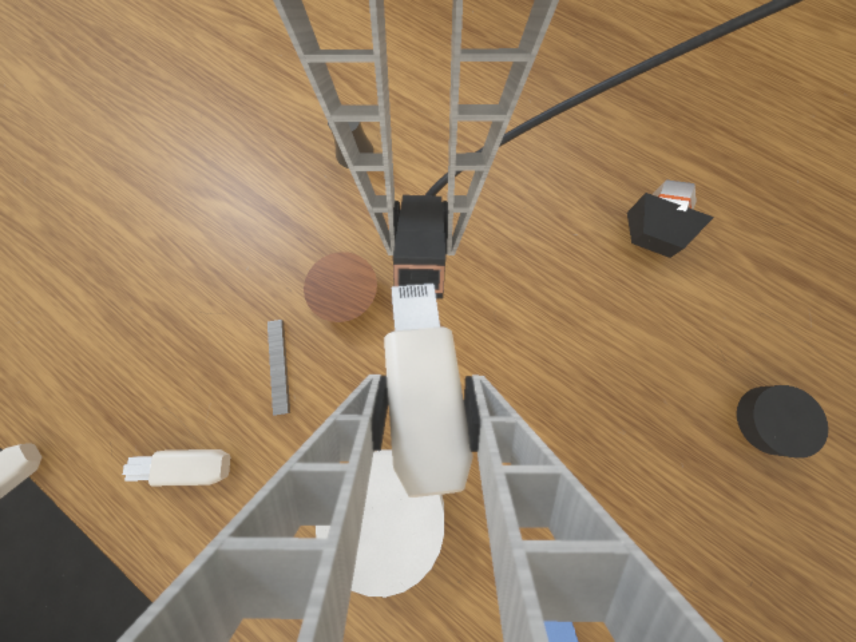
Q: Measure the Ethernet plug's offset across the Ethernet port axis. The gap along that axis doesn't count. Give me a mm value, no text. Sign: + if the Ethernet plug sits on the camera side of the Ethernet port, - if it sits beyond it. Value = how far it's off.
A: -2.0
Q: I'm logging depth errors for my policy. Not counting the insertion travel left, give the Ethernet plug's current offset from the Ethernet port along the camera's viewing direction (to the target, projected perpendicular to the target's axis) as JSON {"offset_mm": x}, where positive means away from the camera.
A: {"offset_mm": 2.0}
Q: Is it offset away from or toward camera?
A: Away
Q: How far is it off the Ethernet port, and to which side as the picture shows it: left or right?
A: 1.6 mm to the left
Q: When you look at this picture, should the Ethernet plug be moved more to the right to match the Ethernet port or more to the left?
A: right
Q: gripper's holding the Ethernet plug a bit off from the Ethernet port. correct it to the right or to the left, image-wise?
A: to the right
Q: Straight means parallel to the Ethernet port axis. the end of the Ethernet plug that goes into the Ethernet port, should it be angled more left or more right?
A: right
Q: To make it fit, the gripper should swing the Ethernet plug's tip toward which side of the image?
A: Right
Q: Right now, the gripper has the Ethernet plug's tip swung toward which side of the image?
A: Left
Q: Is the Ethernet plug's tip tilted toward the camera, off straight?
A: Yes.
